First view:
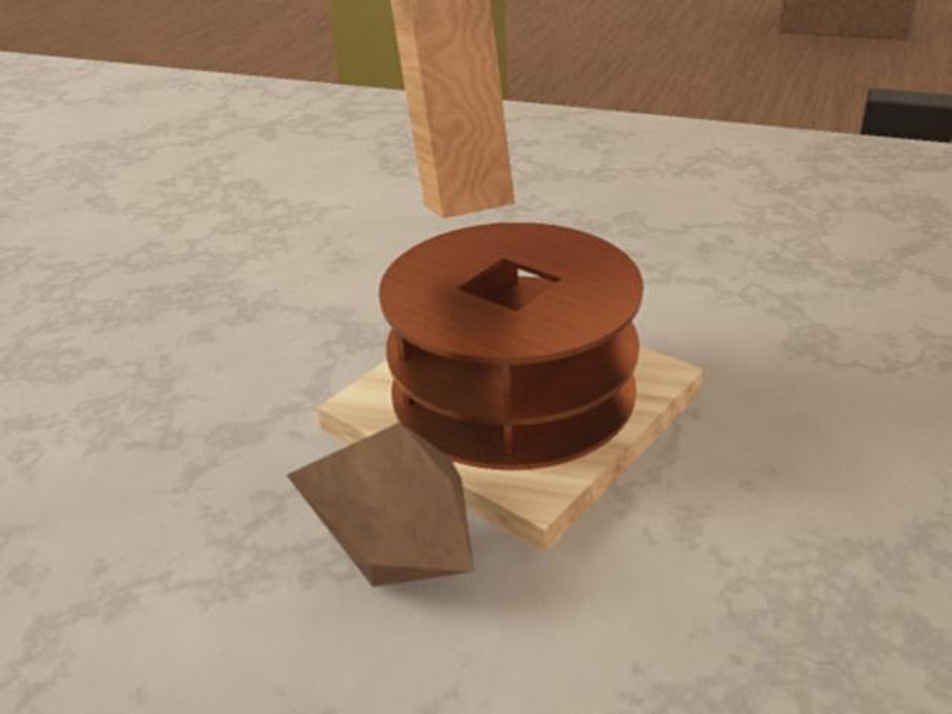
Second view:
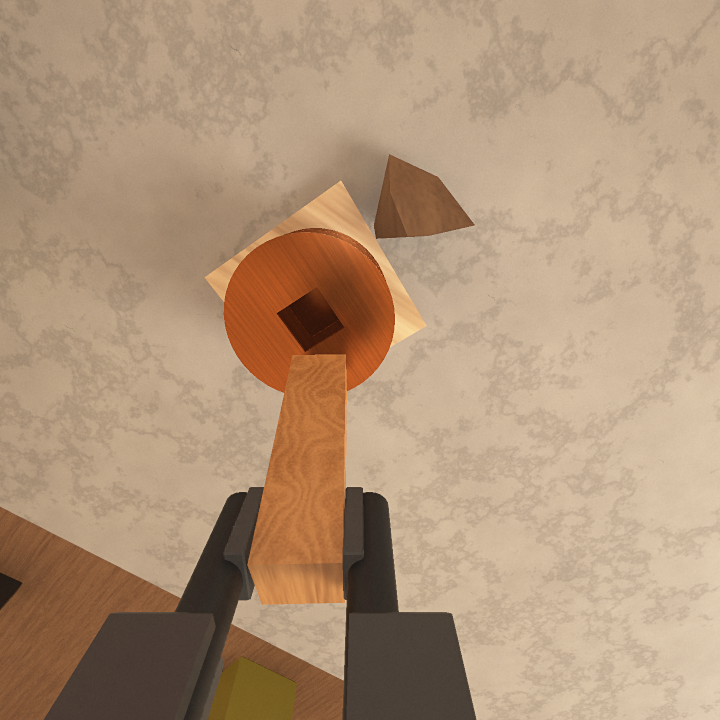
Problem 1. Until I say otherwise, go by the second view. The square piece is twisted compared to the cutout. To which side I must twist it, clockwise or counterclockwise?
Counterclockwise
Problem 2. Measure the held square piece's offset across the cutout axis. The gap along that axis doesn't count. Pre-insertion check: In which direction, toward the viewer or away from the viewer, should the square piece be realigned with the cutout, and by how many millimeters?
Toward the viewer, 19.1 mm
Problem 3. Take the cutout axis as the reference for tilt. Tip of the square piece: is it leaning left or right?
Left.
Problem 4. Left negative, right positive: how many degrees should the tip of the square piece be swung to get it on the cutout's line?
5°
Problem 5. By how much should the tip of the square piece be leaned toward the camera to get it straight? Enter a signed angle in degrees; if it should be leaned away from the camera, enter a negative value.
-13°
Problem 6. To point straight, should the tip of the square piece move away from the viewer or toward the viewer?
away
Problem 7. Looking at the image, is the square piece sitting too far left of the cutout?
No
